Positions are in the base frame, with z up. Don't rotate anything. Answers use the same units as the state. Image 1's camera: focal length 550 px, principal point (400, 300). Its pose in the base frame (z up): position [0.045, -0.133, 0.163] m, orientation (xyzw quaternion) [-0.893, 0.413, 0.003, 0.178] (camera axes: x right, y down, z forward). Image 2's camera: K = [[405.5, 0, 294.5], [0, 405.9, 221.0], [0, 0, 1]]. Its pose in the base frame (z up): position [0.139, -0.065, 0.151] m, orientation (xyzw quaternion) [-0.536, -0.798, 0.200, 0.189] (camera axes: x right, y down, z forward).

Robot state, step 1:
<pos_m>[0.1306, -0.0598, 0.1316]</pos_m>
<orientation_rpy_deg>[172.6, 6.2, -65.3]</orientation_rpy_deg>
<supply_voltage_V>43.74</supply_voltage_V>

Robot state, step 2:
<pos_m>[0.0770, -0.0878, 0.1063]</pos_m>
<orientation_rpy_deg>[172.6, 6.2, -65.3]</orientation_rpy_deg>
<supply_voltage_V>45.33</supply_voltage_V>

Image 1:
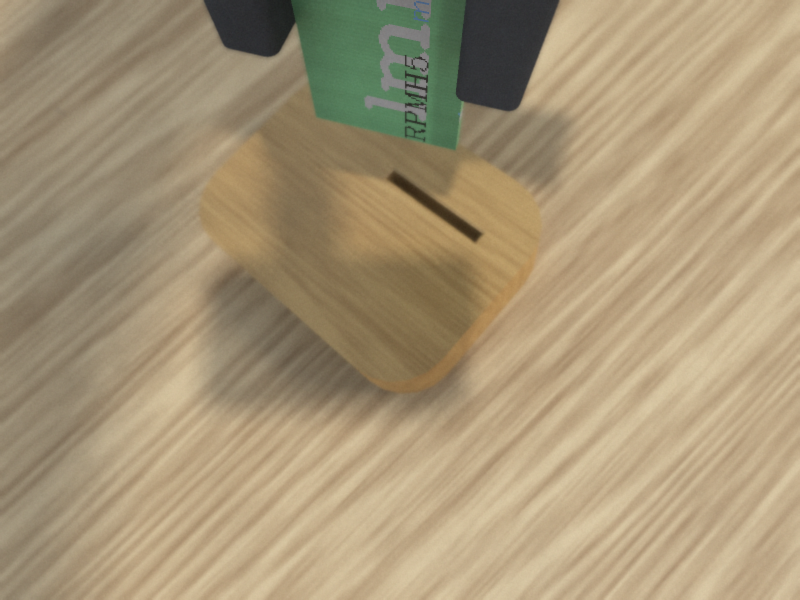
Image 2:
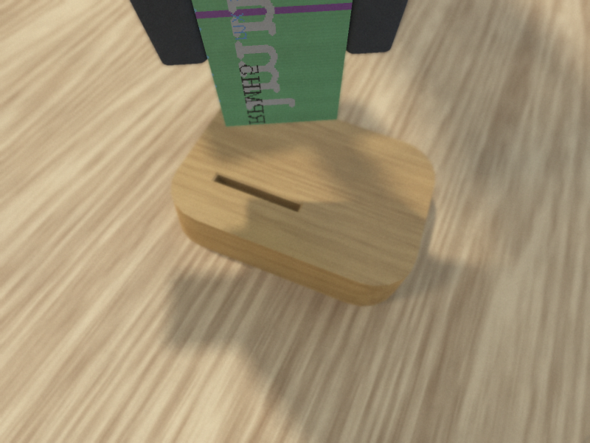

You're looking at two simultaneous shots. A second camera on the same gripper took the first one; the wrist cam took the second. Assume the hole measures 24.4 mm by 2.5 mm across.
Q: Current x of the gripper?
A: 0.0770 m

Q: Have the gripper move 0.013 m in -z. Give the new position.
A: [0.0770, -0.0878, 0.0933]

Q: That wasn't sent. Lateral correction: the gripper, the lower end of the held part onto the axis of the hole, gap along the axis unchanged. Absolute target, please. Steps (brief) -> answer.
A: Now at [0.0770, -0.0878, 0.1063]
Move by [0.0030, -0.0042, 0.0000]
x: 0.0770 + 0.0030 = 0.0800
y: -0.0878 - 0.0042 = -0.0920
z: 0.1063 + 0.0000 = 0.1063
Answer: [0.0800, -0.0920, 0.1063]

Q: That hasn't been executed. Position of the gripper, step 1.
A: [0.1306, -0.0598, 0.1316]
